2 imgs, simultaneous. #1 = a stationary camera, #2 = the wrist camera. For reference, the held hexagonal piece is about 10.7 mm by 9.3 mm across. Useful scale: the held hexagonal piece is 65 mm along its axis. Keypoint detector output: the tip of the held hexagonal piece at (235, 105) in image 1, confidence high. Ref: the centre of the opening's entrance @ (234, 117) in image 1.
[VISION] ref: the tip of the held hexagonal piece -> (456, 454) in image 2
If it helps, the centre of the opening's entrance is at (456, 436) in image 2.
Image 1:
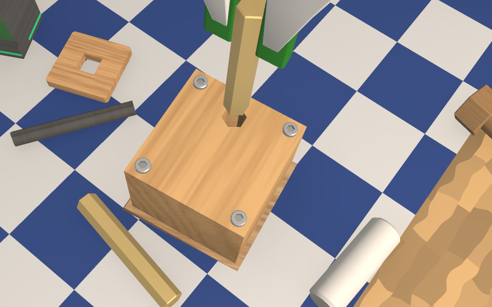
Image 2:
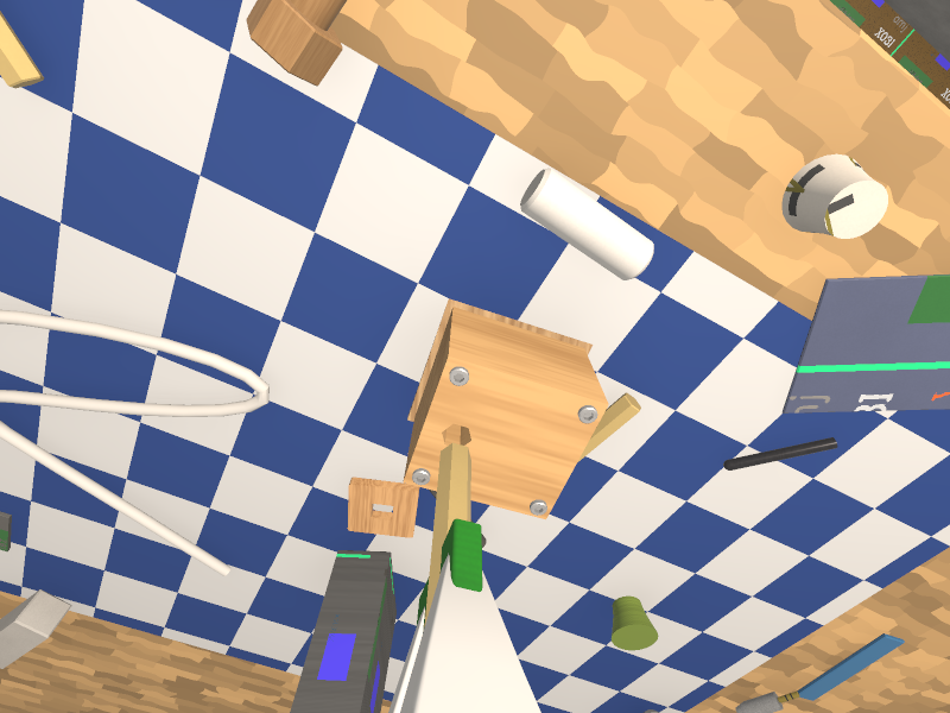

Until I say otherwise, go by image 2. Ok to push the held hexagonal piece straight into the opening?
Yes. It's lined up and straight, so push it straight in.
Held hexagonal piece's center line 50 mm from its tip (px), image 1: (248, 33)
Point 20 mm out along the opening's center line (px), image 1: (238, 93)
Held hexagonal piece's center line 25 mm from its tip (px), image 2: (453, 508)
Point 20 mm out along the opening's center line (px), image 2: (454, 474)
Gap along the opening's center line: 10 mm
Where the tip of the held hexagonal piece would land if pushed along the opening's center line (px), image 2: (456, 436)
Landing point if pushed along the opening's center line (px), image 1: (234, 117)
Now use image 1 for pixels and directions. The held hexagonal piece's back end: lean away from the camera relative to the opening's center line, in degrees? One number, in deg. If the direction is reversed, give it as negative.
0
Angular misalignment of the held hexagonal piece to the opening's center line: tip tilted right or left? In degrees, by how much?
0°
